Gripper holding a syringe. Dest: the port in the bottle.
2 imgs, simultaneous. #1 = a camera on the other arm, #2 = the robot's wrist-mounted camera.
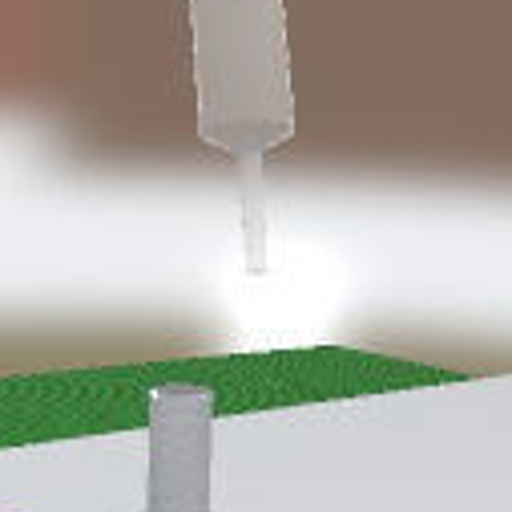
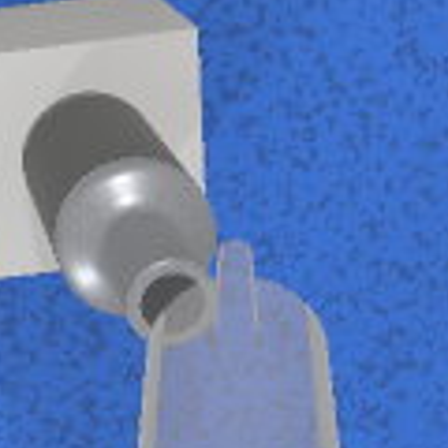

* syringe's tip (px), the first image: (256, 272)
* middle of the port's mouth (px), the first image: (181, 390)
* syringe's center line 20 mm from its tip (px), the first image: (248, 147)
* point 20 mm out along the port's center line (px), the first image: (183, 265)
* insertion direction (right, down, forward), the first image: [-0.01, 0.97, 0.24]
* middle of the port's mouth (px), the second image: (172, 304)
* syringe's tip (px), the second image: (234, 254)
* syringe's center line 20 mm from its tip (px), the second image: (235, 344)
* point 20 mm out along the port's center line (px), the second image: (210, 368)
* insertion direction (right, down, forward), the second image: [0.00, -0.38, 0.92]
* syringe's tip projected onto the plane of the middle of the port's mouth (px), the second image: (194, 201)
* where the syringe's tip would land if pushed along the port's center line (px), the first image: (252, 396)
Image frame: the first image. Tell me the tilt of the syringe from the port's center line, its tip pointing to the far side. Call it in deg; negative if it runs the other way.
-12.4
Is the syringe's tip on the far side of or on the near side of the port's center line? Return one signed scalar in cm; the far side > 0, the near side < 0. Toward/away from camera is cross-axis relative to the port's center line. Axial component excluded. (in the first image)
-0.30
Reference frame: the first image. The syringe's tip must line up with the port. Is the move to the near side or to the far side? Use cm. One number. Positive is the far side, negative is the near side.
0.30
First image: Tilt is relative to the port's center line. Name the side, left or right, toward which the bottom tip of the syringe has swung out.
right
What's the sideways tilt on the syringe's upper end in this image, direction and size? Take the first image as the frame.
Left, 4.8°
